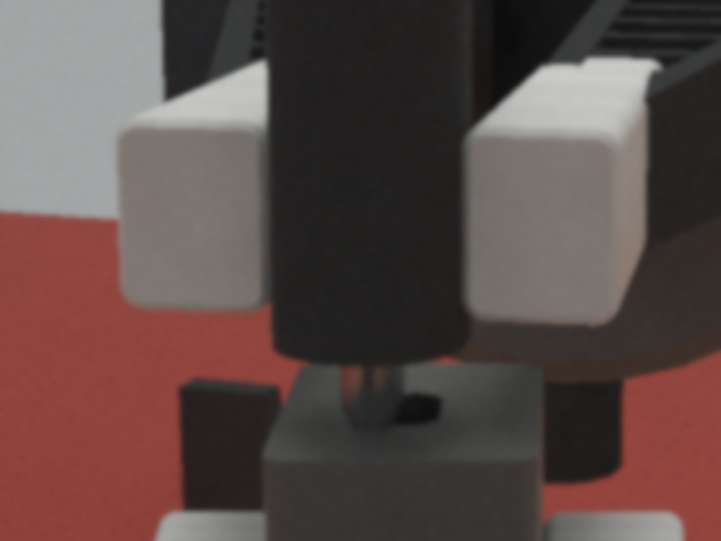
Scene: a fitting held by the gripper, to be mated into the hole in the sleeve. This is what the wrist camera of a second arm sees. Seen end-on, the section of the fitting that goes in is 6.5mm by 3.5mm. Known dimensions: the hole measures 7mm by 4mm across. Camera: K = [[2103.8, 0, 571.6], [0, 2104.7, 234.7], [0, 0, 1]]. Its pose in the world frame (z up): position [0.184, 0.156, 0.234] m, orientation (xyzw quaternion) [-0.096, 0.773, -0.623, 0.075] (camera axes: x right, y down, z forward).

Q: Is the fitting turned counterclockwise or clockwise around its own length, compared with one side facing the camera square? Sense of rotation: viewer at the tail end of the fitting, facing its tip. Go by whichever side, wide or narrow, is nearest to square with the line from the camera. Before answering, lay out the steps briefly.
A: Across its tip, its midline runs from (354,420) to (393,422)
Square to the camera, that would run from (353,421) to (393,420)
So it's rolled about 12° clockwise
Answer: clockwise
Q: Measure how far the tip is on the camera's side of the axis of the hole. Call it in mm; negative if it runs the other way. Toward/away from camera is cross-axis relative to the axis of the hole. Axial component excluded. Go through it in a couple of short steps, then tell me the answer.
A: Tip at (373,421), hole at (411,408)
Gap along the axis ≈ 0.2 mm
Pushed straight in, it lands at (374,425)
Its miss has a component of 15.1 px closer to the camera
Scale that way ≈ 4.87 px/mm
Offset = 15.1 / 4.87 = 3.1 mm
Answer: 3.1
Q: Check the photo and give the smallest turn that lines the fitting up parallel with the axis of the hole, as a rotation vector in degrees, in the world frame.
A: [-2, 0, 0]
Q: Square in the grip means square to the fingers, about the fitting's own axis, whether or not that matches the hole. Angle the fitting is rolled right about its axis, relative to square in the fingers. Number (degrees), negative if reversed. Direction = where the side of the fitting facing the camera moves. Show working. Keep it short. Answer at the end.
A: Across its tip, its midline runs from (354,420) to (393,422)
Square in the fingers, that would run from (354,420) to (393,422)
So it's rolled about 0°
Answer: 0
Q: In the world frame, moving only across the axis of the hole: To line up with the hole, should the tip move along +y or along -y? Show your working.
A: Move right ≈ 2.4 mm, along [-0.95, -0.33, 0.00]
Move farther from the camera ≈ 3.1 mm, along [0.33, -0.94, 0.02]
y: 2.4 × -0.33 + 3.1 × -0.94 = -3.7 mm
Answer: -y
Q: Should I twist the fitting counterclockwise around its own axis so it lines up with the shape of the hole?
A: yes
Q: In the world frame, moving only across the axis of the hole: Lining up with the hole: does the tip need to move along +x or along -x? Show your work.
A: Move right ≈ 2.4 mm, along [-0.95, -0.33, 0.00]
Move farther from the camera ≈ 3.1 mm, along [0.33, -0.94, 0.02]
x: 2.4 × -0.95 + 3.1 × 0.33 = -1.3 mm
Answer: -x
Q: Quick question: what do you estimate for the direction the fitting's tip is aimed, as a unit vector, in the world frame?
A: [0.00, 0.02, -1.00]
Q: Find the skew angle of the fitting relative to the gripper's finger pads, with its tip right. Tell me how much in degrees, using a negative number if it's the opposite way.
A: 0
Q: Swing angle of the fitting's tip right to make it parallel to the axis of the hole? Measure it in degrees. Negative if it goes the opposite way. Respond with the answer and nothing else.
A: 1
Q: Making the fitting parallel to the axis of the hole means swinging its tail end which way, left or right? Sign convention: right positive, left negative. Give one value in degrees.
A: -1
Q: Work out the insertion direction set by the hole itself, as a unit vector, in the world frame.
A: [0.00, -0.02, -1.00]
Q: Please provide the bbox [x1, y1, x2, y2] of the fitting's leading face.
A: [350, 411, 397, 431]
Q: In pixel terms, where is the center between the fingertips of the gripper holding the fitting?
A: (364,222)
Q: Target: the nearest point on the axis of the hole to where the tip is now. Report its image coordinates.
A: (411,405)
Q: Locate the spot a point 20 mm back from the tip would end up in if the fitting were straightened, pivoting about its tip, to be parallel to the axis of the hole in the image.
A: (366,114)
